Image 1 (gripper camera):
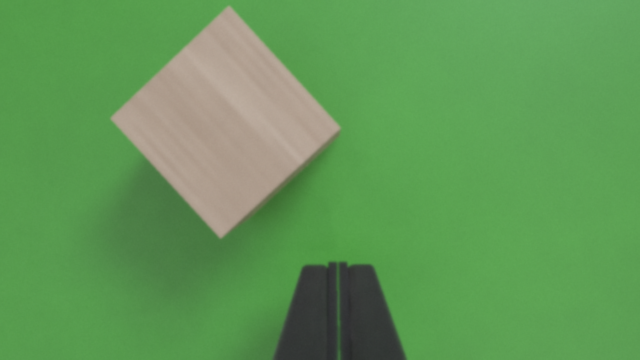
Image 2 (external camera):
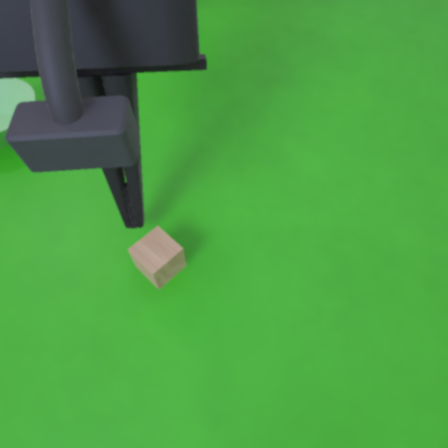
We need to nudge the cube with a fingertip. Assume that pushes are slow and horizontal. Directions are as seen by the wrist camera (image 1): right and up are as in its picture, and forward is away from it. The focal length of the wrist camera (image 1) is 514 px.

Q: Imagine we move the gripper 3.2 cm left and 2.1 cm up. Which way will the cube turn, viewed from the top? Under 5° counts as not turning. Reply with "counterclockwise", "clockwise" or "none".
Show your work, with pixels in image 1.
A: The push goes from (338, 280) to (174, 172).
In image 1, it goes mostly left.
The center of mass is at (240, 128).
The push's line passes below the center of mass.
Pushing left, below the center of mass, turns it clockwise.
Answer: clockwise

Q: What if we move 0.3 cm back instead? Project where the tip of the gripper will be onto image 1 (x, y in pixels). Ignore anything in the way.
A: (338, 283)

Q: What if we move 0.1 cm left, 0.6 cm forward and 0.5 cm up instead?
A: (334, 251)
